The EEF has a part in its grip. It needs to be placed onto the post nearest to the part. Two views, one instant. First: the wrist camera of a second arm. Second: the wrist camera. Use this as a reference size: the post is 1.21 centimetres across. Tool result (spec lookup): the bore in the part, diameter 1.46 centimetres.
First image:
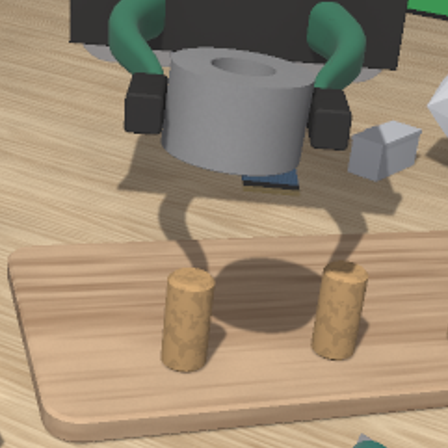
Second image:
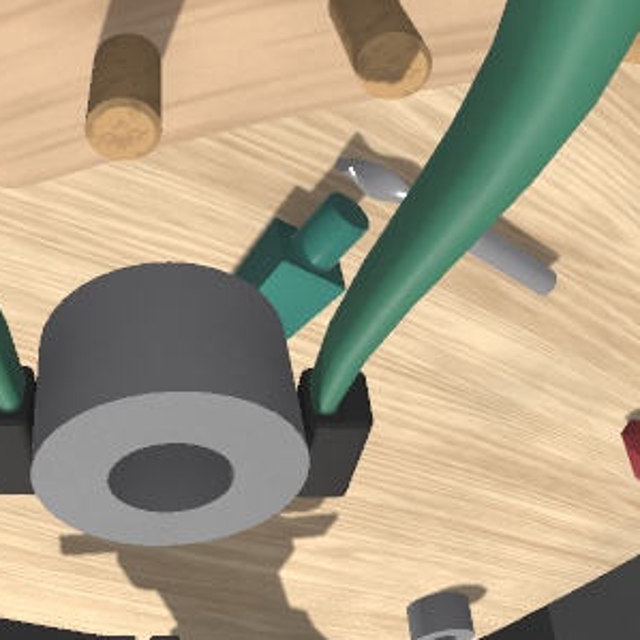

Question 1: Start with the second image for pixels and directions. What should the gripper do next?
Swing the part's rear end 2° to the left, pivoting on its leading end. Shift the part 6.1 mm to the left and 9.1 mm toward the viewer. Then push it straight on.
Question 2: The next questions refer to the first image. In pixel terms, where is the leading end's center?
x=230, y=151
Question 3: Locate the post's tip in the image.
x=191, y=276
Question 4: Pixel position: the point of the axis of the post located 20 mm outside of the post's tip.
x=199, y=203
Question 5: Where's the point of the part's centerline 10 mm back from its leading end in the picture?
x=237, y=108
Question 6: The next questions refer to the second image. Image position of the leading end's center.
x=162, y=353
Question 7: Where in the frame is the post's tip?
x=123, y=133
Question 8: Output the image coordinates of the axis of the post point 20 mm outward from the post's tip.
x=118, y=212
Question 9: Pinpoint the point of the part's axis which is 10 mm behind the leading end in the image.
x=166, y=414
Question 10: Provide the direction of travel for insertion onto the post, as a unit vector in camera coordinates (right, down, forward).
[-0.01, -0.83, 0.56]
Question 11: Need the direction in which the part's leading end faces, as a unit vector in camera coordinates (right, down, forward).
[-0.05, -0.81, 0.58]
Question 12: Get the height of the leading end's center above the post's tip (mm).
37.5
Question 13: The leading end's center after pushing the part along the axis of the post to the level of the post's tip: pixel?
x=160, y=180
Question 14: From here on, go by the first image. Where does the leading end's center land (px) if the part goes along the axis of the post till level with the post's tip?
x=213, y=296
